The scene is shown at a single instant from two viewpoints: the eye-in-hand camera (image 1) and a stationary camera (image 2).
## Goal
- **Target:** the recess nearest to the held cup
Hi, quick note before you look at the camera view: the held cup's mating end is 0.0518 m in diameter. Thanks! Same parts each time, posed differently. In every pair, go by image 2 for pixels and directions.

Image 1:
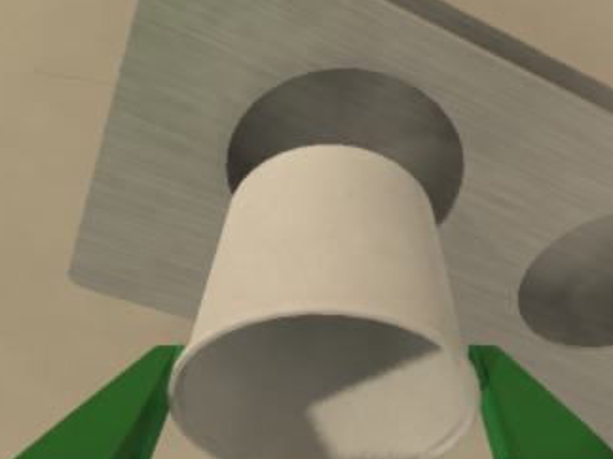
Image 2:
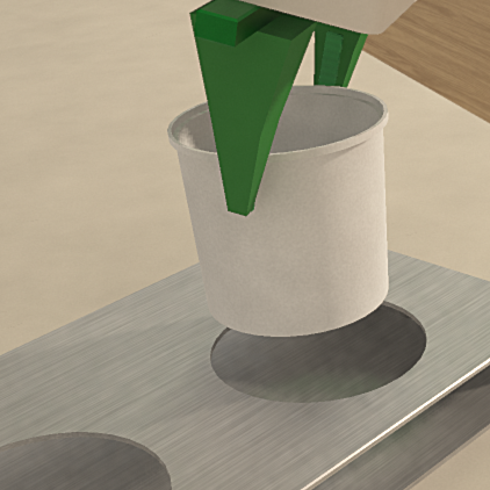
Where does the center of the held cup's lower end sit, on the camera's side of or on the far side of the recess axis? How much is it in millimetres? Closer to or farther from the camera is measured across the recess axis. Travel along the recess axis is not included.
far side, 5.5 mm
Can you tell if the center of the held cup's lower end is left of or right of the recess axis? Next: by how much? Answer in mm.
left, 4.2 mm
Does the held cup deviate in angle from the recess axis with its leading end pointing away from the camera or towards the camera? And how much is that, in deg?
0°
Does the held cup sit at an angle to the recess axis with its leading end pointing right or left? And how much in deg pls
0°

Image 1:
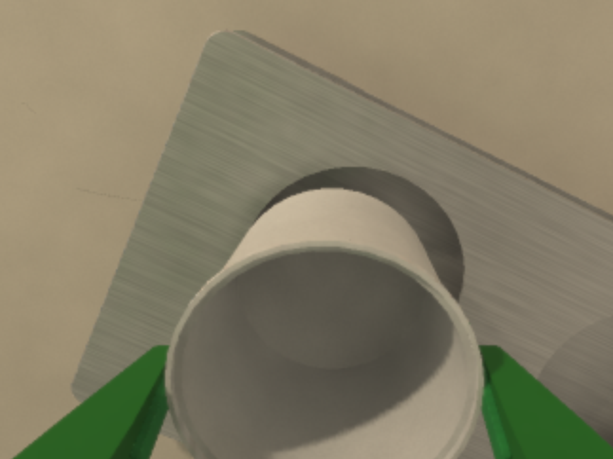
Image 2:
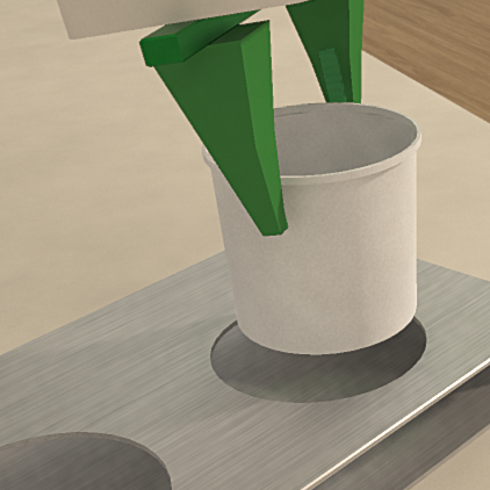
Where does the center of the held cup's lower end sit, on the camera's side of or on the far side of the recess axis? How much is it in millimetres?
far side, 4.6 mm
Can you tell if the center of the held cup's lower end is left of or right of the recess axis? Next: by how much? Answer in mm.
right, 3.4 mm
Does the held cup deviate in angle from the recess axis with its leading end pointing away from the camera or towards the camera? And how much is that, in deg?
away, 1°
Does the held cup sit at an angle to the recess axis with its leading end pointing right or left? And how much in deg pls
0°

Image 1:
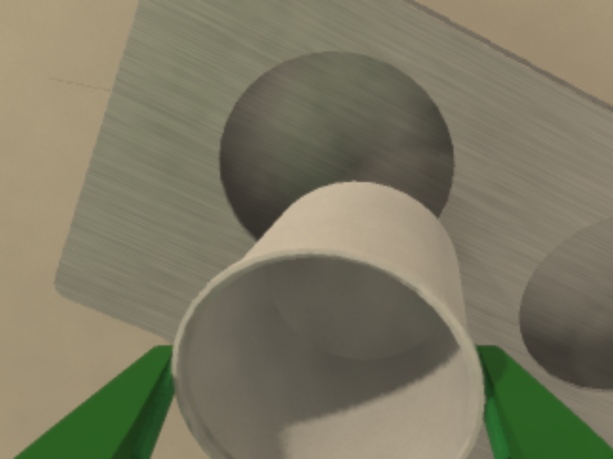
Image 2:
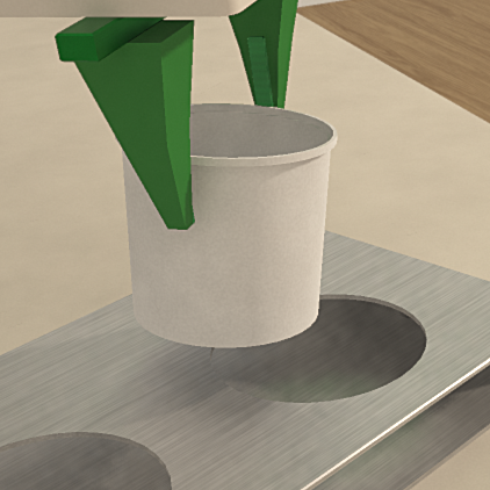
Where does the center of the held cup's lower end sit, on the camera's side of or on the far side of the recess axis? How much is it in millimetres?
far side, 3.6 mm
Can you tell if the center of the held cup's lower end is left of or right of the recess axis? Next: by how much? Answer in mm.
left, 24.7 mm
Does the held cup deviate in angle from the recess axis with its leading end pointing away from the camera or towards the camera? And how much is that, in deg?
towards, 4°
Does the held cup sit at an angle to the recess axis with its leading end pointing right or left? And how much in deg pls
left, 7°
